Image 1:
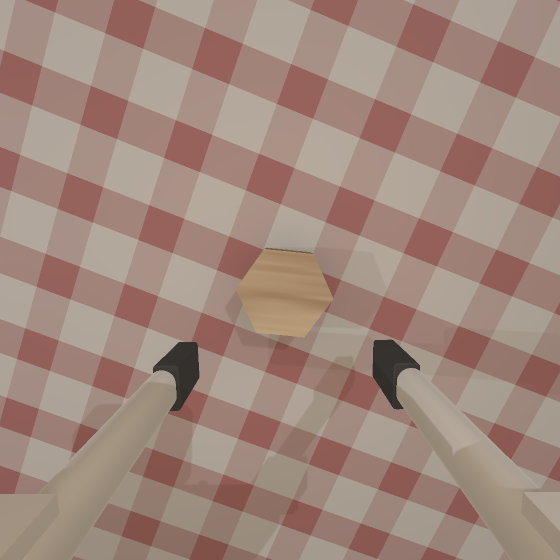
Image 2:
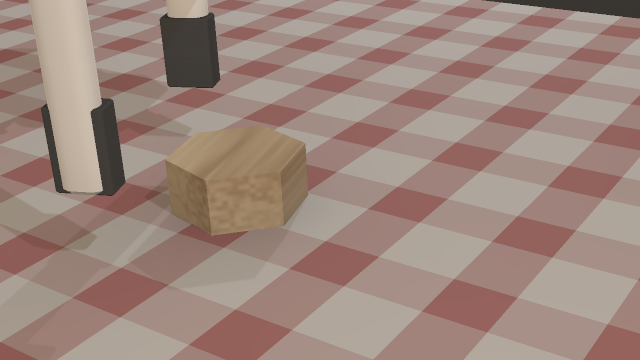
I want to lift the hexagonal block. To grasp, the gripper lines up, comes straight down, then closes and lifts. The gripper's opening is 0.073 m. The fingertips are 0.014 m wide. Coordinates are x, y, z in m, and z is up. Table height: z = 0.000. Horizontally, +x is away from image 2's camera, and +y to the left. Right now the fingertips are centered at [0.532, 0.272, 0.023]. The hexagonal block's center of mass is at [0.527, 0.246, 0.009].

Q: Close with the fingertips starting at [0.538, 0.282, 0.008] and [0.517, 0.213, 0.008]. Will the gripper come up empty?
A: No
